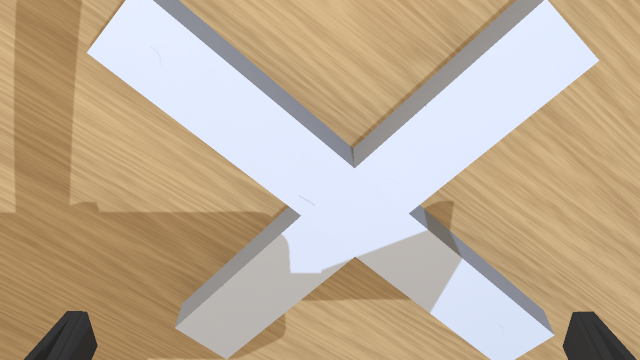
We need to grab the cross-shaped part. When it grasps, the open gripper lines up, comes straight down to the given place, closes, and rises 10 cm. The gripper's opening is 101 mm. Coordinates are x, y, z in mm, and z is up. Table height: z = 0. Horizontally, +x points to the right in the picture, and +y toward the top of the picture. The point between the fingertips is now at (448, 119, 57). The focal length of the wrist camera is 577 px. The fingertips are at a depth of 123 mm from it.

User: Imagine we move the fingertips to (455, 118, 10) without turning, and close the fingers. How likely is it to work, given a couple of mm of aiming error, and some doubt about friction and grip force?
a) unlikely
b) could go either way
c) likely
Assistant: b
